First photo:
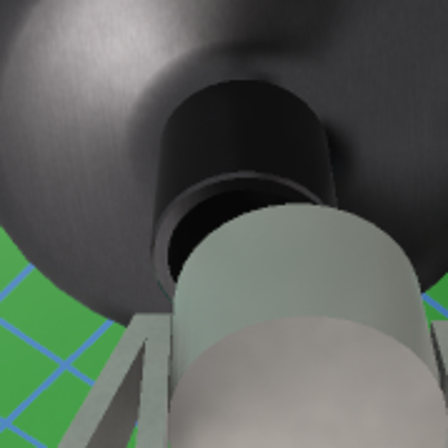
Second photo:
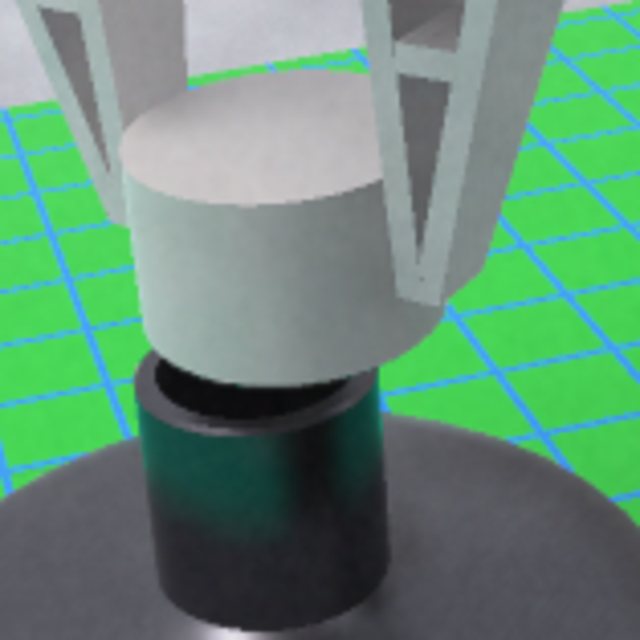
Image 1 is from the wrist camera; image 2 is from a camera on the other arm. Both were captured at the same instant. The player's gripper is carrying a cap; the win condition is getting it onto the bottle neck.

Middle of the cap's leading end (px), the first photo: (296, 304)
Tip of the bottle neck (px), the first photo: (246, 257)
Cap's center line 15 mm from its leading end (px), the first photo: (306, 427)
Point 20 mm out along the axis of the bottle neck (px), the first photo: (251, 406)
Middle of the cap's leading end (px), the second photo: (295, 307)
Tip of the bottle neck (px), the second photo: (255, 366)
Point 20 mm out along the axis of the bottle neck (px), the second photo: (233, 139)
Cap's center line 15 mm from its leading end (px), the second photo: (277, 132)
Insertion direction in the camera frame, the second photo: [0.09, 0.90, 0.43]
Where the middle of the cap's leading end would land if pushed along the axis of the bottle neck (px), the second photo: (301, 381)
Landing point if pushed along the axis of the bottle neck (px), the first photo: (292, 260)
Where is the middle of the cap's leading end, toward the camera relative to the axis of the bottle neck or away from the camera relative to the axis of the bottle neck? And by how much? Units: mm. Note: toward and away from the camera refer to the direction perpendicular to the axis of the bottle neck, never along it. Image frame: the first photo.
Away, 0.6 mm
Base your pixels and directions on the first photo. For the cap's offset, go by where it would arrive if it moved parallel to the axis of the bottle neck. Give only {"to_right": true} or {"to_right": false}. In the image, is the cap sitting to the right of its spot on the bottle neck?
{"to_right": true}
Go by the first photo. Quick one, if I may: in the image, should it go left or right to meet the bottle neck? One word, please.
left
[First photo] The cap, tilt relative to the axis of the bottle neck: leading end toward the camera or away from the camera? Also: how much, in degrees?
Toward, 1°
